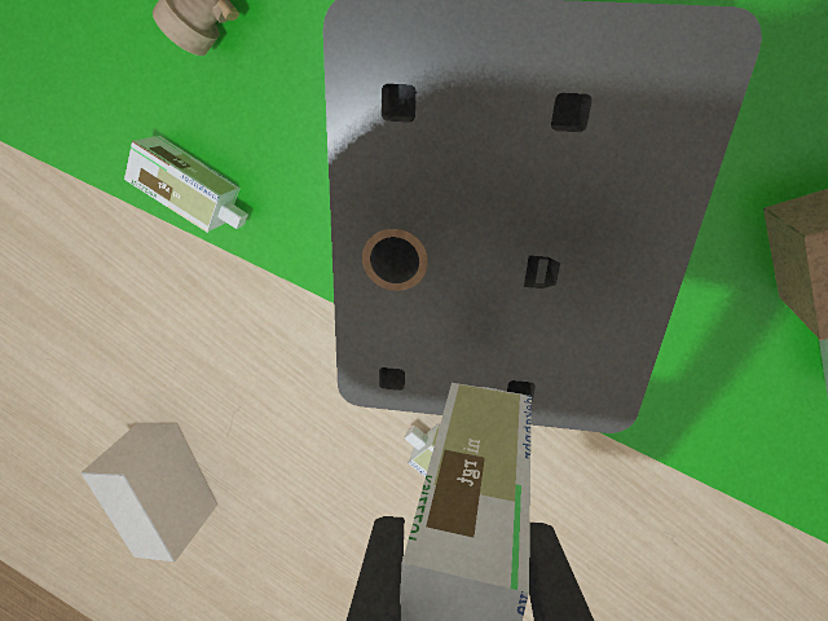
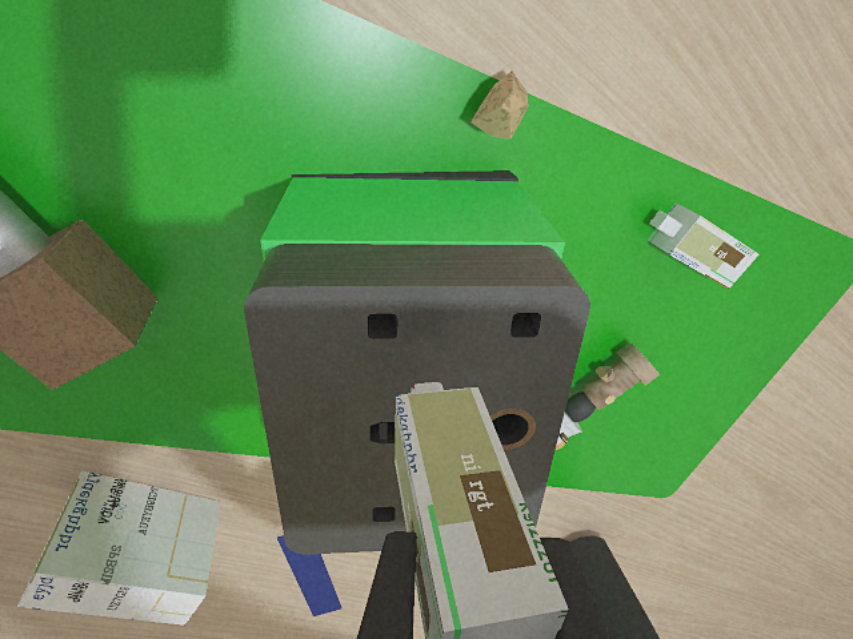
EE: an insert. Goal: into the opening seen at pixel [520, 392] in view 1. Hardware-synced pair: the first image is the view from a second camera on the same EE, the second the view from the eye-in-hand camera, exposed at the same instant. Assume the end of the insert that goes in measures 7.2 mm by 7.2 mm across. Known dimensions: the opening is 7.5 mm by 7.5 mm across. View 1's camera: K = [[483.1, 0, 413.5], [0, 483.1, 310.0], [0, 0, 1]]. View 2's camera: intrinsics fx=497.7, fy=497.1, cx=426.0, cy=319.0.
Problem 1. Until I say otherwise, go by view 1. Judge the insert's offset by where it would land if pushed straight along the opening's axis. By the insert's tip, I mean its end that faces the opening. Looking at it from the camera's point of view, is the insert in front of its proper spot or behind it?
front
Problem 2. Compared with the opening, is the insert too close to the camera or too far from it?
Too close
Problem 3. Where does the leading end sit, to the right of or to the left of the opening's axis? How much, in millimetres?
8.1 mm left
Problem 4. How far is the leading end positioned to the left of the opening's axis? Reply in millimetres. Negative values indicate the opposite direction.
8.1
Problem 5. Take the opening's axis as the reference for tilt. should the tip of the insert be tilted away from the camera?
no
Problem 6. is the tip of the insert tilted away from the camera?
yes
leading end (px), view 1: (489, 399)
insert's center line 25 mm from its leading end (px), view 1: (479, 472)
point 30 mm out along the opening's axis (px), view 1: (531, 473)
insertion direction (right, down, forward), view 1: [0.11, -0.46, 0.88]
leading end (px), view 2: (425, 394)
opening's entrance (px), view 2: (382, 326)
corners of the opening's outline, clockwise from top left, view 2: (367, 313), (397, 313), (397, 338), (367, 339)
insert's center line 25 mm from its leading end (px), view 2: (450, 481)
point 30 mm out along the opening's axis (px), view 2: (382, 407)
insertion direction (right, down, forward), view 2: [-0.08, -0.53, 0.85]
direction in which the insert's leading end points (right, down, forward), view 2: [-0.19, -0.55, 0.81]
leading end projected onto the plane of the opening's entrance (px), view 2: (421, 354)
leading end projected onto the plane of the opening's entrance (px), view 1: (488, 363)
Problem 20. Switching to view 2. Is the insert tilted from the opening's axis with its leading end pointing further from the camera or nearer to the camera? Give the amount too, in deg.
3° nearer
